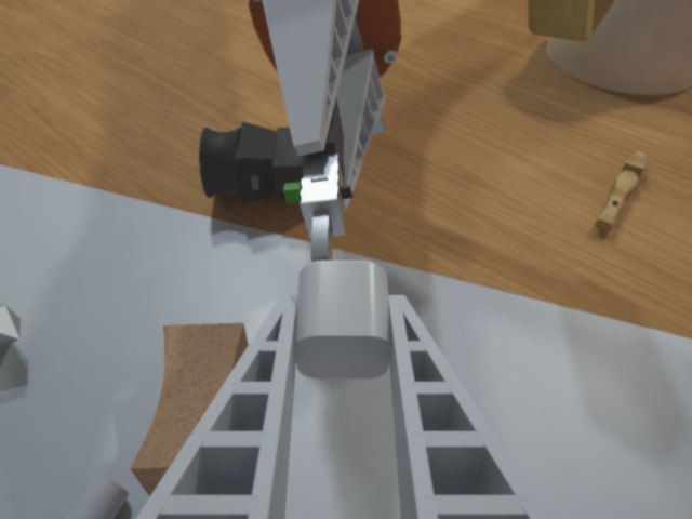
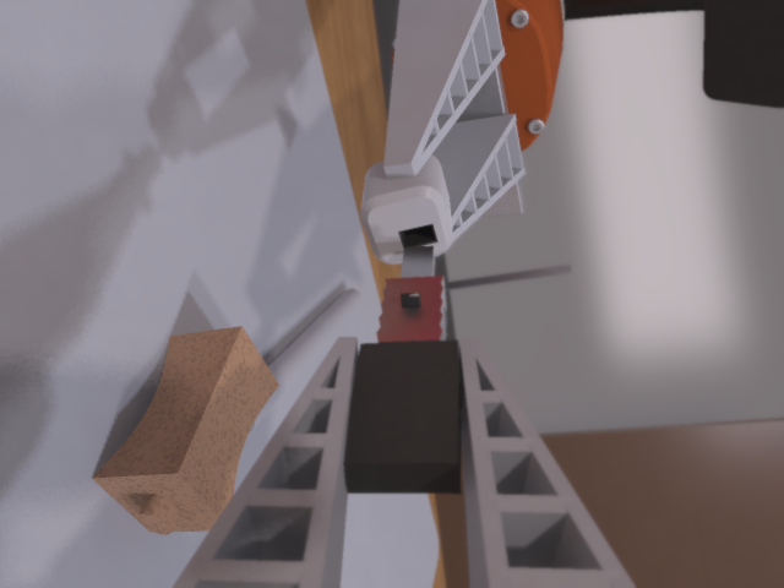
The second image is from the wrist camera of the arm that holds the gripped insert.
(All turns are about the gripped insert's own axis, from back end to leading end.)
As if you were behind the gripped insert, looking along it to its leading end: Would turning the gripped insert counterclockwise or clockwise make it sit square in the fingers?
clockwise

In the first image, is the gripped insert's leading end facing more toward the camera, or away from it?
toward

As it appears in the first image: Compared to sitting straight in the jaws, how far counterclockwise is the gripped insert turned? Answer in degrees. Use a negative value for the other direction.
-6.9
